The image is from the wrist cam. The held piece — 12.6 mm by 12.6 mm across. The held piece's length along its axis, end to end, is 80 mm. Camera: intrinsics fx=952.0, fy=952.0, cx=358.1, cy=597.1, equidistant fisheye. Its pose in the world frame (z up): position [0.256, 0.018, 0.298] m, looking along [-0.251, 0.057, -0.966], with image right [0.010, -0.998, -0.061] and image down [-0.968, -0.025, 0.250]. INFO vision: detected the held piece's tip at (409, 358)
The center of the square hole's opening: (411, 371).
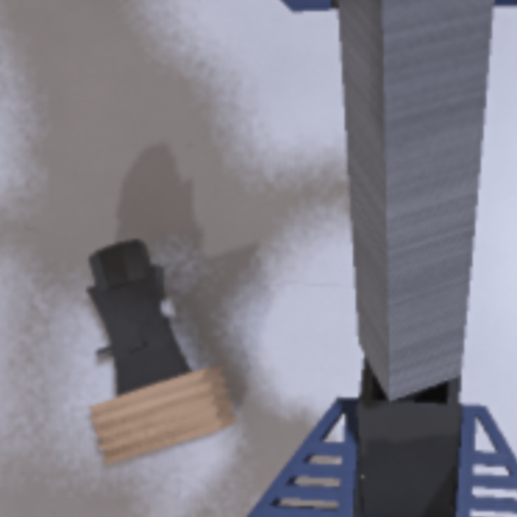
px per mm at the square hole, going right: 5.7
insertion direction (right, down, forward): [0.04, 0.42, 0.91]
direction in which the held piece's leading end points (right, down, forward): [0.04, 0.37, 0.93]
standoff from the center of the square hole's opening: 1.11 cm
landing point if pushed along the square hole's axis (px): (409, 399)
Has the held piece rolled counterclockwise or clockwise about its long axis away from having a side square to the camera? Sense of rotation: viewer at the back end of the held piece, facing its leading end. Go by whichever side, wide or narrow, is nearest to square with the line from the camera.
counterclockwise
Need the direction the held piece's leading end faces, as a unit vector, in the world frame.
[-0.59, 0.01, -0.80]
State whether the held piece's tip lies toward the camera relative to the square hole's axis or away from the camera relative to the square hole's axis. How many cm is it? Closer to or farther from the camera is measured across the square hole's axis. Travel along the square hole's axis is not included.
toward, 0.60 cm
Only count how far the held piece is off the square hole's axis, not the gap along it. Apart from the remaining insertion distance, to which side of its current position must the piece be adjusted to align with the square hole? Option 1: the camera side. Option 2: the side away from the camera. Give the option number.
2
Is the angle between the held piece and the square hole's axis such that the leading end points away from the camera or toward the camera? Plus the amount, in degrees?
away, 3°
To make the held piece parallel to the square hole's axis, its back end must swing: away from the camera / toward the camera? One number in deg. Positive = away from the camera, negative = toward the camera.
+3
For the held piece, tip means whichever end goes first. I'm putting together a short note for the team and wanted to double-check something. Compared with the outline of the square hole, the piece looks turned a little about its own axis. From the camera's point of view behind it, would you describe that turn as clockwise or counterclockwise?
Counterclockwise
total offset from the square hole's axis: 0.60 cm
